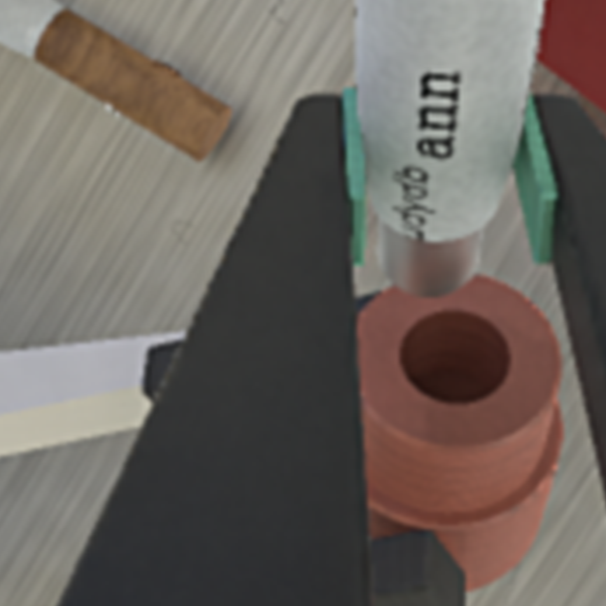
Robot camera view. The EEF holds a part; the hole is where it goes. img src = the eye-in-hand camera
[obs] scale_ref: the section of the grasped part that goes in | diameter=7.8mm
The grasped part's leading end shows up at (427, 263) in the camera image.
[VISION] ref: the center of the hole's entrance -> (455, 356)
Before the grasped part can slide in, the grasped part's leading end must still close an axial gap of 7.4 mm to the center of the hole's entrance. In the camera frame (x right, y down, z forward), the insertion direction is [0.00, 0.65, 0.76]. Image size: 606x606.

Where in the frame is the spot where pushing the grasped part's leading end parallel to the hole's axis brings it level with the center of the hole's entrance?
(421, 317)
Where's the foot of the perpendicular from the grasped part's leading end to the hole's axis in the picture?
(463, 303)
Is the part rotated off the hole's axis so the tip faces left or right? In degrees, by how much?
1° right
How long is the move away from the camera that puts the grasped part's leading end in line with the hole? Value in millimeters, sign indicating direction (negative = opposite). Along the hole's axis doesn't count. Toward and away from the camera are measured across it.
-3
